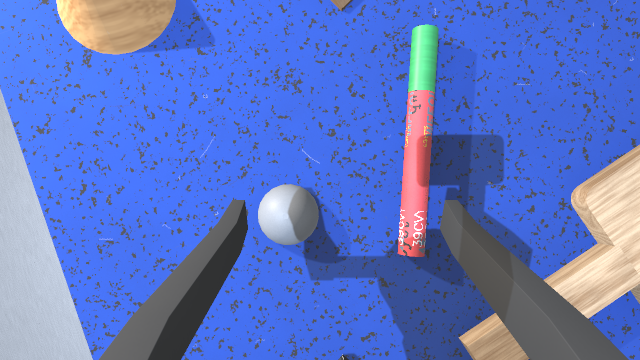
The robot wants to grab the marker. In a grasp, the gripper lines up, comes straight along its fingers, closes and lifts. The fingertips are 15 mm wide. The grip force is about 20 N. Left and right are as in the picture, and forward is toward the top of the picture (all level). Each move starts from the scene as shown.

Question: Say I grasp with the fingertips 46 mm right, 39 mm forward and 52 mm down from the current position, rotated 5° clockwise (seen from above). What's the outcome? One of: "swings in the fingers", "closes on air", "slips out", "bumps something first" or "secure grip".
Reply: closes on air

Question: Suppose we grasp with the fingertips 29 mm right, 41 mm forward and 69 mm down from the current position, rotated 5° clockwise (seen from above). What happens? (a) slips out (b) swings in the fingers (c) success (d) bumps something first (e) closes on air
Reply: c

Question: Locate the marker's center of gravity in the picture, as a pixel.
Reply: (418, 140)

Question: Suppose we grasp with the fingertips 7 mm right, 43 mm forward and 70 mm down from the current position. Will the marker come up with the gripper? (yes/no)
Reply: no

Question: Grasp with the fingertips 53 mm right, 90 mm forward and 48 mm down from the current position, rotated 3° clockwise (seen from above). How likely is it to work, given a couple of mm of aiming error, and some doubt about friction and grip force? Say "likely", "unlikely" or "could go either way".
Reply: unlikely
